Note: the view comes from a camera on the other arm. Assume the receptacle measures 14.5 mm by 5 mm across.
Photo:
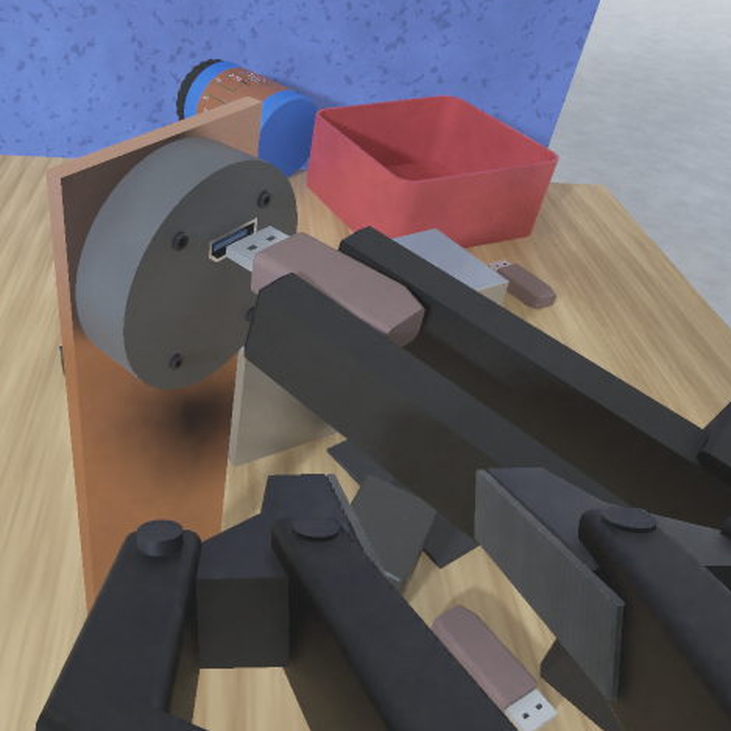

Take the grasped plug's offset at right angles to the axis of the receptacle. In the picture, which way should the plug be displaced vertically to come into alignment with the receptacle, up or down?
Down

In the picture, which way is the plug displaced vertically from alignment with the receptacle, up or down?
Up

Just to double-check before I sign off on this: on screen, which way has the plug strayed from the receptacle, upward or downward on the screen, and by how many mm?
Upward, 1.1 mm

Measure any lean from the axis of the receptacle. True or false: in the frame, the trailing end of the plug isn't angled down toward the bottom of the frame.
False

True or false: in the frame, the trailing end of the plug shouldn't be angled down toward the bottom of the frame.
True

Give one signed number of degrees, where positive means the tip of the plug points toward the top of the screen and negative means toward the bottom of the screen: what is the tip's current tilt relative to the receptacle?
2

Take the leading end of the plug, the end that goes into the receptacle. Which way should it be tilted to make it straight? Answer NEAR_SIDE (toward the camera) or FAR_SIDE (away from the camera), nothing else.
NEAR_SIDE
